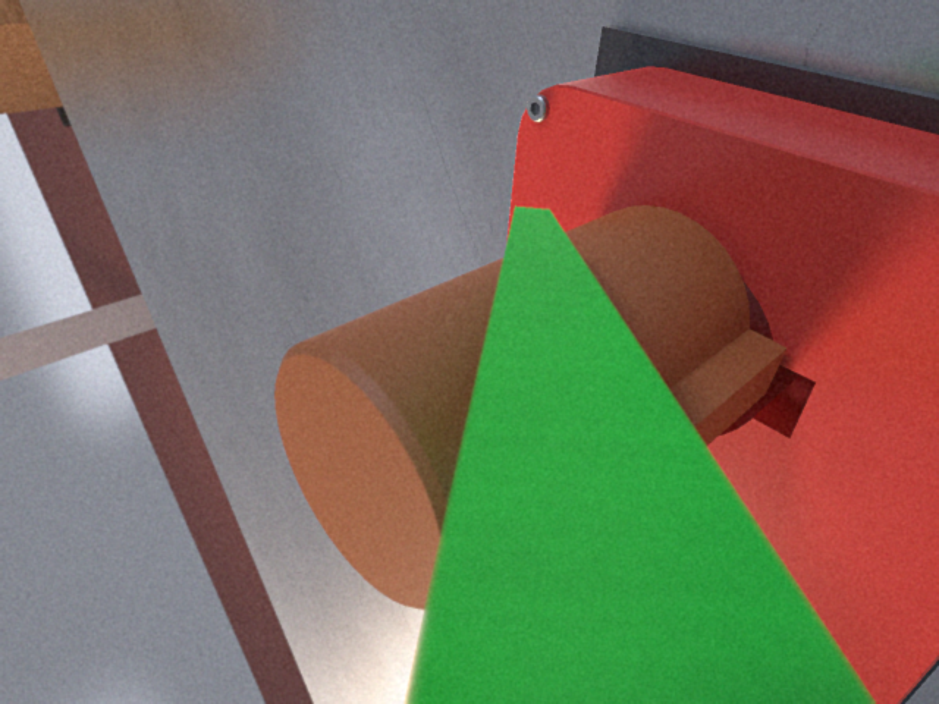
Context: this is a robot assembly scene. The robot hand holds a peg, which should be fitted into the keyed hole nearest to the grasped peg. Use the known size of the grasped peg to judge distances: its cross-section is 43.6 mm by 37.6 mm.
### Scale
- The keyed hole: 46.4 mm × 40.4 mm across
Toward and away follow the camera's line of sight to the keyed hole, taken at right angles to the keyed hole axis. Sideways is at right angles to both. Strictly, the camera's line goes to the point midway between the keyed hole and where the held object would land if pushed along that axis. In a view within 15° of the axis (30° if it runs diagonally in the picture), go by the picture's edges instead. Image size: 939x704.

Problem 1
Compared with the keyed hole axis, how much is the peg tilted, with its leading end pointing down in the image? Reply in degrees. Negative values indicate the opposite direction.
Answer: -1

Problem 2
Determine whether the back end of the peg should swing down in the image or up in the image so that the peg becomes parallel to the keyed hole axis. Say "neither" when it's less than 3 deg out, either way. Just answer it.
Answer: neither

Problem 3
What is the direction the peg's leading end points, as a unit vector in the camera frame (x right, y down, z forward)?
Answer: [0.72, -0.37, 0.59]

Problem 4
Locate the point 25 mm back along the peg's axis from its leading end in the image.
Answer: (572, 352)

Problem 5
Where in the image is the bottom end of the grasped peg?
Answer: (655, 303)

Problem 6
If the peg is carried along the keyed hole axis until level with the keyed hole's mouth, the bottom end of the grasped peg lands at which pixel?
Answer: (658, 300)

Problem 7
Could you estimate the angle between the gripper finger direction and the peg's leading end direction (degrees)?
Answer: 46

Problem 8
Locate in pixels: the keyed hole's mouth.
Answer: (669, 342)

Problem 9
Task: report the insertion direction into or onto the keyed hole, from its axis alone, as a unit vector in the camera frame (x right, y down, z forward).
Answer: [0.72, -0.36, 0.59]

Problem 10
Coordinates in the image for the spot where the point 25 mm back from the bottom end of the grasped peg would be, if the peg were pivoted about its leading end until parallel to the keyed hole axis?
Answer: (571, 351)

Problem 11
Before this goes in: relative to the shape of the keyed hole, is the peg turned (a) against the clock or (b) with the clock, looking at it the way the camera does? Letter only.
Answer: b

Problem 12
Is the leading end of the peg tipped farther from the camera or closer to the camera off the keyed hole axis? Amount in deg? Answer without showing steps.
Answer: 0 deg
